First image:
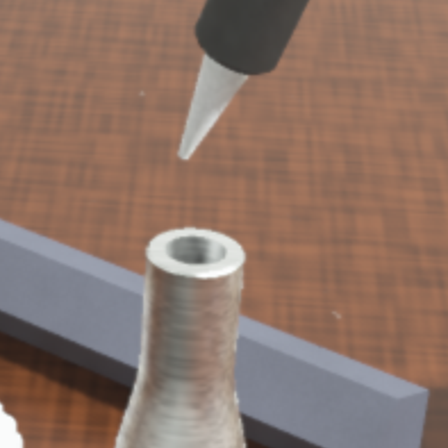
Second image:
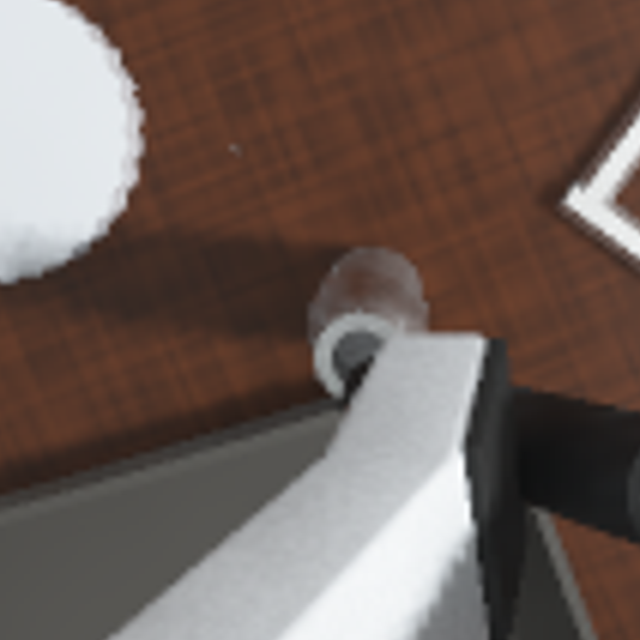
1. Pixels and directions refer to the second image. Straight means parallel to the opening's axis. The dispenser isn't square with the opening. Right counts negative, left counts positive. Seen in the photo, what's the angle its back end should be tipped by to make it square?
20°
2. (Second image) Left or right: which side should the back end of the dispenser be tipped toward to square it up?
Left
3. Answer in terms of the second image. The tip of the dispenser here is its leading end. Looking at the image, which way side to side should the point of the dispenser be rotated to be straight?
Right
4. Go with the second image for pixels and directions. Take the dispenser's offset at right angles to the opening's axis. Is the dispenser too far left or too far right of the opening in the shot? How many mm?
Left, 1.9 mm
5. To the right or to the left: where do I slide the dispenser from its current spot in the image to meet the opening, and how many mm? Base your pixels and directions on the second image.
To the right, 1.9 mm
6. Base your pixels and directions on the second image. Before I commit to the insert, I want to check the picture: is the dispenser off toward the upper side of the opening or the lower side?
It's off toward the lower side in the picture.
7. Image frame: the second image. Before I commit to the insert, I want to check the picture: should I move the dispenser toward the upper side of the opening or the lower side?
Move it toward the upper side in the picture.
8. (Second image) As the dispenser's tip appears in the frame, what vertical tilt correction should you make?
Tip tilted up
